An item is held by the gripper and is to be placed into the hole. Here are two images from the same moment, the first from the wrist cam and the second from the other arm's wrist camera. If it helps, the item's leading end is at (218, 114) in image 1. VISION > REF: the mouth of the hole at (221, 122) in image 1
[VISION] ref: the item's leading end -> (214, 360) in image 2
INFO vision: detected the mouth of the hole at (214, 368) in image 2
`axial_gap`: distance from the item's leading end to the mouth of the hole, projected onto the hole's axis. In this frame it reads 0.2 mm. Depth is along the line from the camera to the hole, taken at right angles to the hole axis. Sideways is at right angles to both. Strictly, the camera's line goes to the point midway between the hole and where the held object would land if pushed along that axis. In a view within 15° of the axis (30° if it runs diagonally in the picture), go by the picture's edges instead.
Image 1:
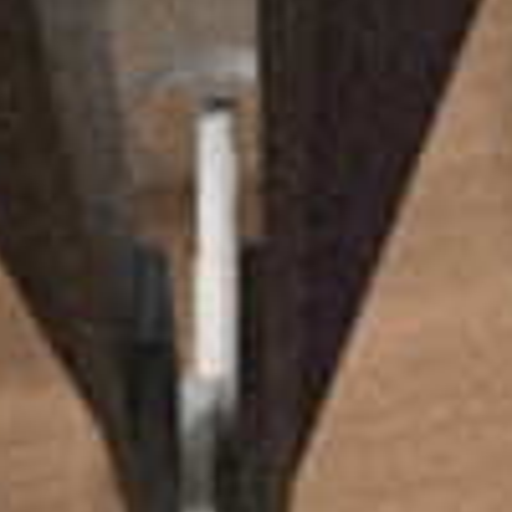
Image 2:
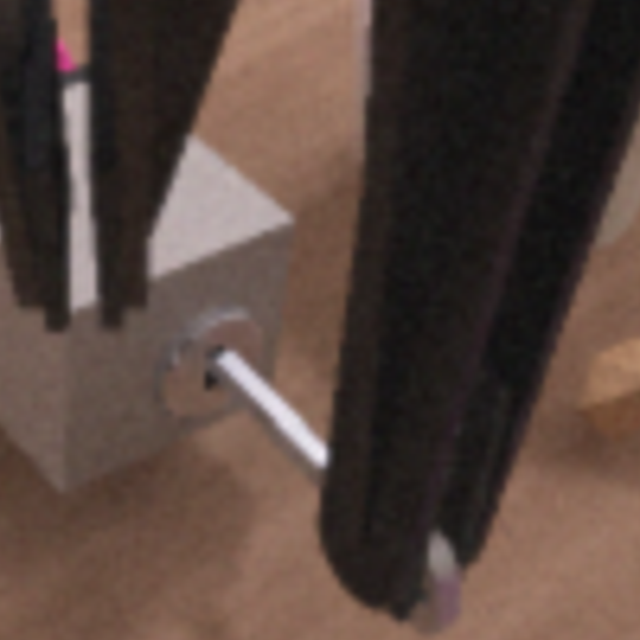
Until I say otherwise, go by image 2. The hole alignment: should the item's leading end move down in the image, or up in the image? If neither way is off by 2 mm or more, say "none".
none
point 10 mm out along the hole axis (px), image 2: (256, 407)
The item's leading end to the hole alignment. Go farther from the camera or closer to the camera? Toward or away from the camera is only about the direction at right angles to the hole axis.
farther
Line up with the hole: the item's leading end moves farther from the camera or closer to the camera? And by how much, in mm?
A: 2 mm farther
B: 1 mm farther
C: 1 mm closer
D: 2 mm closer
A
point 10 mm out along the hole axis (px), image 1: (225, 203)
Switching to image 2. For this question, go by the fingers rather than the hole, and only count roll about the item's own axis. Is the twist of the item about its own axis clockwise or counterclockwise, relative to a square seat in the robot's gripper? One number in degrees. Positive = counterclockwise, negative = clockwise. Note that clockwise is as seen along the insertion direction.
11
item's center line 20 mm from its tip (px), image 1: (218, 284)
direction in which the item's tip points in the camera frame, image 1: [-0.01, -0.94, 0.33]
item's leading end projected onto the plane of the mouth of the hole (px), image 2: (213, 359)
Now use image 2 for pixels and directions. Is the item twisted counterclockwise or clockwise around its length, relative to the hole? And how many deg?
11° counterclockwise
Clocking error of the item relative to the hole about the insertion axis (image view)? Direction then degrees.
CCW 11 deg
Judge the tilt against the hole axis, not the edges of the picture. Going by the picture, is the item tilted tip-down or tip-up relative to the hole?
tip-up
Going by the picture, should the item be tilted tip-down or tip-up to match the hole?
tip-down
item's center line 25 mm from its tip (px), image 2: (318, 469)
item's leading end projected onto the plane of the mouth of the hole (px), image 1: (218, 112)
